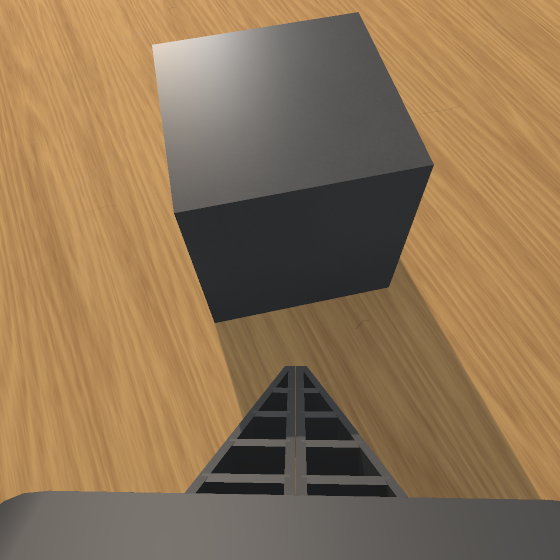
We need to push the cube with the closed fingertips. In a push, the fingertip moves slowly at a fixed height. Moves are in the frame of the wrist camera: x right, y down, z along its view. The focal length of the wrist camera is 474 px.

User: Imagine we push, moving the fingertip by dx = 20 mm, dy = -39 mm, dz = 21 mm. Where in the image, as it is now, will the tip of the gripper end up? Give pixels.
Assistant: (353, 246)

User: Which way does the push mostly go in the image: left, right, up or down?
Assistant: up

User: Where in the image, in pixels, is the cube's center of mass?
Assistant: (281, 177)

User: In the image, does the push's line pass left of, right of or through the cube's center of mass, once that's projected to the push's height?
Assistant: Right of it

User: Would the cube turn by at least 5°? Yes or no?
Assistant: Yes
